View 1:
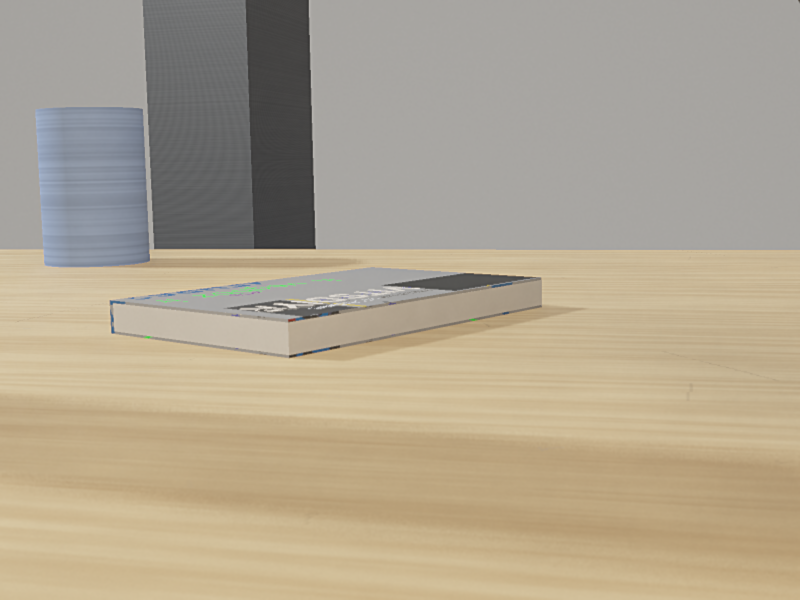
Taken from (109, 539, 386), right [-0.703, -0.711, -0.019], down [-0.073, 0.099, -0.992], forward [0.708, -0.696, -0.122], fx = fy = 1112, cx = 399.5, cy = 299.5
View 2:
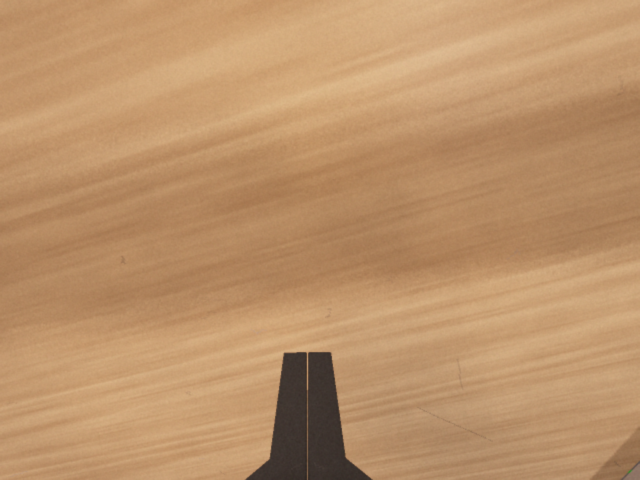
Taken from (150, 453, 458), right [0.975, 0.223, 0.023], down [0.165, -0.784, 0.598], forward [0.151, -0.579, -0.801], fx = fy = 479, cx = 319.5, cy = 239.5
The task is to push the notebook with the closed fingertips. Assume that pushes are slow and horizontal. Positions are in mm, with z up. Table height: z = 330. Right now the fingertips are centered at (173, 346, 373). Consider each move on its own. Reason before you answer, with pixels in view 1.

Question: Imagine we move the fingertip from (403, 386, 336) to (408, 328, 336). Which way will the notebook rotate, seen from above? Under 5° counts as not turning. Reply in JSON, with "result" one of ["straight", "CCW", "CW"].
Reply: Center of mass: (338, 303)
Path: (62, 347) to (219, 322)
Looking along the push, its line passes 1 mm left of the center of mass.
That leaves almost no lever to turn it.
Answer: {"result": "straight"}

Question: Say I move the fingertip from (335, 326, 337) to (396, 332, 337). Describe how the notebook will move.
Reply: Center of mass: (338, 303)
Path: (376, 340) to (230, 323)
Looking along the push, its line passes 61 mm left of the center of mass.
Pushing on the left turns it clockwise.
Answer: It slides, and turns clockwise by about 20° (seen from above).

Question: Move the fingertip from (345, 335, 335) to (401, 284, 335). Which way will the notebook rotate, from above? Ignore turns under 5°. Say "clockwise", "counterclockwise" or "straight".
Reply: Center of mass: (338, 303)
Path: (329, 345) to (332, 310)
Looking along the push, its line passes 2 mm left of the center of mass.
The fingertip meets that side 47° from head-on, so it slides along it, and the force ends up left of the center of mass.
That turns it clockwise.
Answer: clockwise
